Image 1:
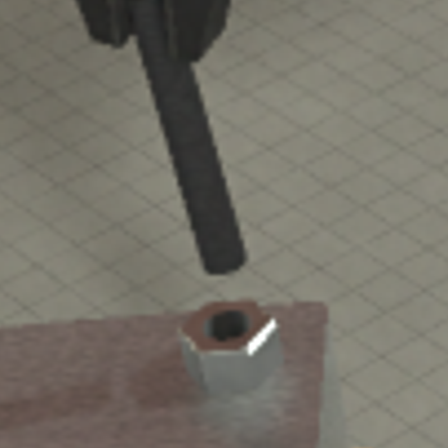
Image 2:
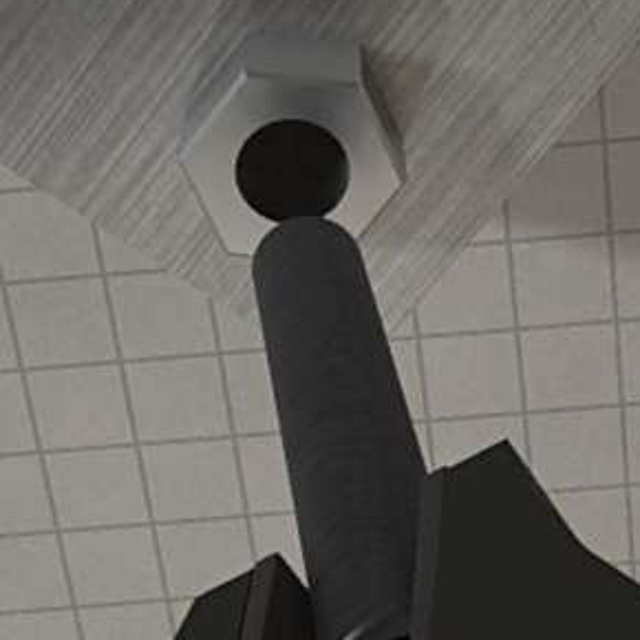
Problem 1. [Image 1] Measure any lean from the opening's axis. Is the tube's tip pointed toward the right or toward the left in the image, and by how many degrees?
Toward the right, 5°
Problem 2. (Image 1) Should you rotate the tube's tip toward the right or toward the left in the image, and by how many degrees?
Toward the left, 5°
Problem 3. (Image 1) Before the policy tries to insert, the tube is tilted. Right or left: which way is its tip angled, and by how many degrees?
Right, 5 degrees
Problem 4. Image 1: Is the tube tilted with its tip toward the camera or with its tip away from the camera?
It's tilted 4° with its tip toward the camera.
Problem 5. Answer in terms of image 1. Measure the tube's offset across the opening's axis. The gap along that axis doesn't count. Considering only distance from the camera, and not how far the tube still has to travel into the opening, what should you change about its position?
Move it closer to the camera
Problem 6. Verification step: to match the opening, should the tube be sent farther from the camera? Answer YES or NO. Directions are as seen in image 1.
NO
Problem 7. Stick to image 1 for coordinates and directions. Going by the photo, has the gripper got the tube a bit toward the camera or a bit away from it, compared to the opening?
A bit away from the camera, 2 mm.
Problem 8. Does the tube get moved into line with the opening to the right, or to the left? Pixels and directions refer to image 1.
left
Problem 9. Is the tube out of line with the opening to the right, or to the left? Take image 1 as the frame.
right
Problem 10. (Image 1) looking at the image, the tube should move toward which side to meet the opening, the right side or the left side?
the left side
